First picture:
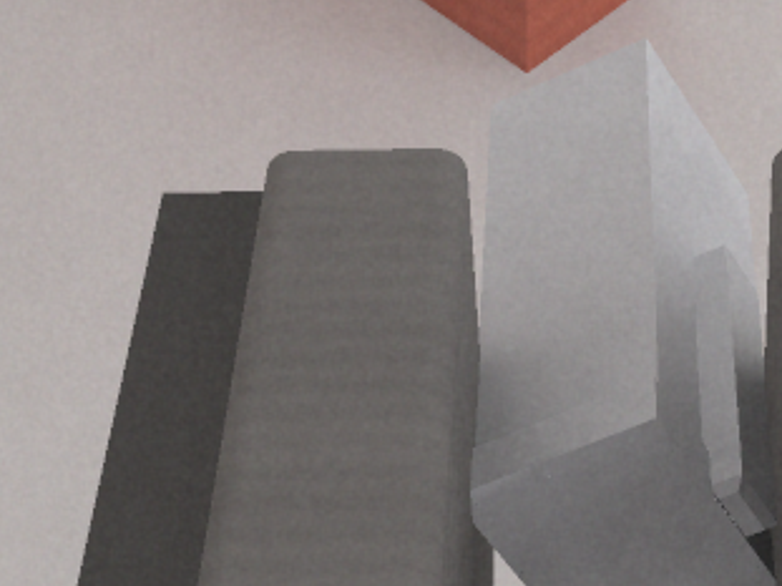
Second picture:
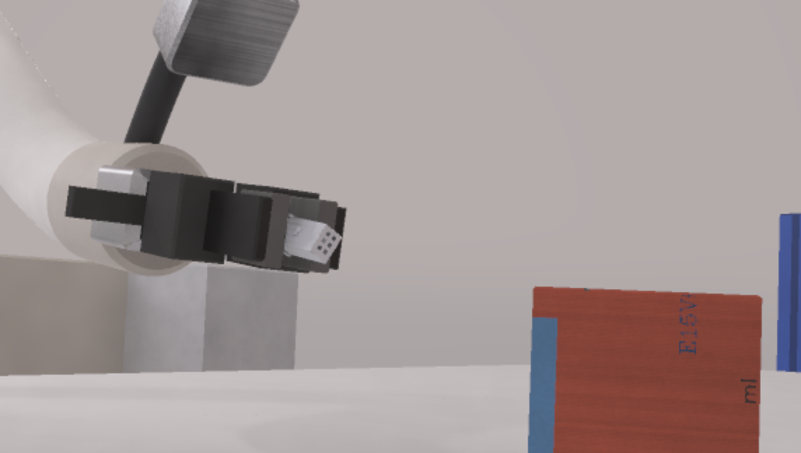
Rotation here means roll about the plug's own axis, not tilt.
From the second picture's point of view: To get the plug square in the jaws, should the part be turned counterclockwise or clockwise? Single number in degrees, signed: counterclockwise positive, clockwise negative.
27
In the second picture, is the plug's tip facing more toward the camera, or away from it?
Toward
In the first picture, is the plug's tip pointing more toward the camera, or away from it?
Away
